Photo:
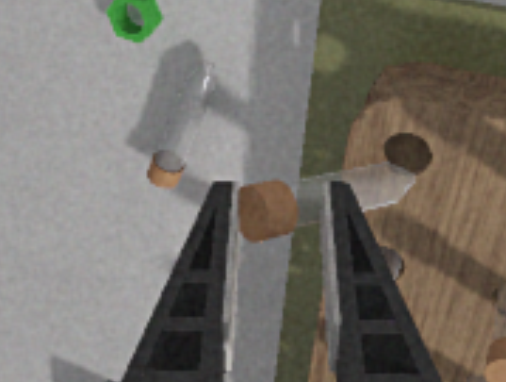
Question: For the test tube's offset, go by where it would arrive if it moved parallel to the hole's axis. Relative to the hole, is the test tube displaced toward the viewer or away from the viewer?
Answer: Toward the viewer

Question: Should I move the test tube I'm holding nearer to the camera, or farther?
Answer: I should move it farther.

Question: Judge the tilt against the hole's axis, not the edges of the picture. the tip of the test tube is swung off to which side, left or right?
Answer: right

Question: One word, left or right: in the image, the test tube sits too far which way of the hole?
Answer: right

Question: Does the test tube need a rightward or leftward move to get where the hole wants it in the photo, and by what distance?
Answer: Leftward, 2.8 mm

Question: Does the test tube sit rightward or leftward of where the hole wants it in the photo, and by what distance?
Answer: Rightward, 2.8 mm

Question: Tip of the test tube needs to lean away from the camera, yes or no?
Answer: No

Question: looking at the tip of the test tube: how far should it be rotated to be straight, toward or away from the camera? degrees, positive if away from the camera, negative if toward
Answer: -8.5°

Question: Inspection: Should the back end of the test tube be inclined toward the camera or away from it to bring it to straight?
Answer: The back end should be inclined 8.5° away from the camera.
